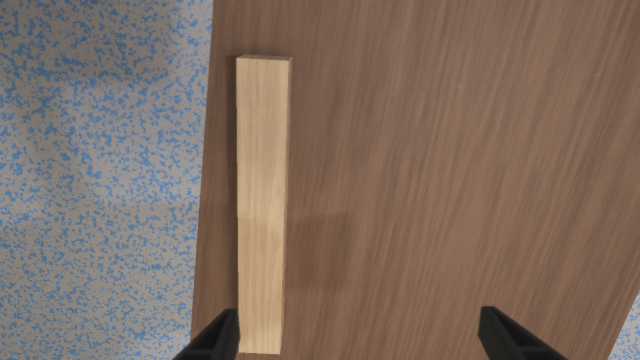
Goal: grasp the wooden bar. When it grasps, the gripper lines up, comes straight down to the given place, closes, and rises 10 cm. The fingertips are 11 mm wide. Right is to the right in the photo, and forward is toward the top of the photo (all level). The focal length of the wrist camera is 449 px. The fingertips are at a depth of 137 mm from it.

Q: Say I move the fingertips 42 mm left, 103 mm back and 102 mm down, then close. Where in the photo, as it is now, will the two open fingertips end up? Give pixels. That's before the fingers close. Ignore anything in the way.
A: (209, 357) and (331, 356)

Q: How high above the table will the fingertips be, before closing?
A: 9 mm

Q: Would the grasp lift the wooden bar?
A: No.

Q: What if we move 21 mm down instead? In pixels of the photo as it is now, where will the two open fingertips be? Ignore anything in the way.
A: (250, 284) and (458, 282)

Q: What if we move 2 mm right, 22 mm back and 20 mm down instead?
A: (257, 338) and (458, 336)

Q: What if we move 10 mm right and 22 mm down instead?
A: (279, 283) and (488, 281)

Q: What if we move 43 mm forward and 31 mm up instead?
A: (201, 245) and (553, 241)

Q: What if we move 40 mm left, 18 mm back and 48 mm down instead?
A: (167, 286) and (340, 284)

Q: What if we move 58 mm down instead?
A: (262, 236) and (433, 234)
